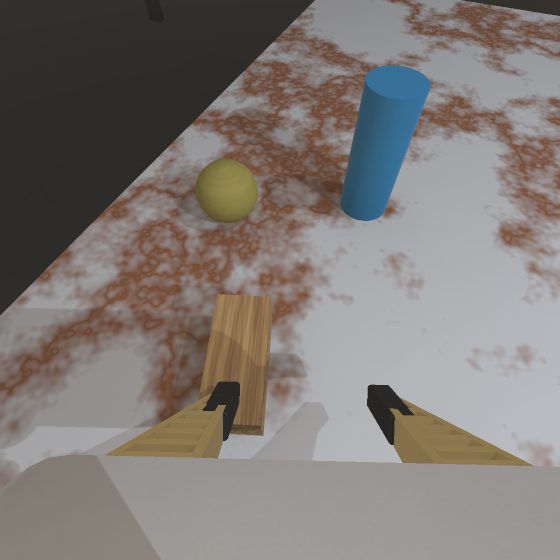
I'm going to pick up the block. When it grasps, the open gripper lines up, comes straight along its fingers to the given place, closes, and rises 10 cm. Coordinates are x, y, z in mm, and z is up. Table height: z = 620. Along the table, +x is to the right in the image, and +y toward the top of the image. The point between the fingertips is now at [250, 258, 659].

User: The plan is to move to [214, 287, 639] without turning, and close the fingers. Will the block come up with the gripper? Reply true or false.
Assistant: true

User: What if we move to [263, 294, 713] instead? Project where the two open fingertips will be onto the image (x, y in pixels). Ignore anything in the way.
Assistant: [265, 261] and [418, 264]

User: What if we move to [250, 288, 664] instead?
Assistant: [242, 328] and [360, 331]

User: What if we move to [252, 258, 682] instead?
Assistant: [239, 378] and [385, 382]
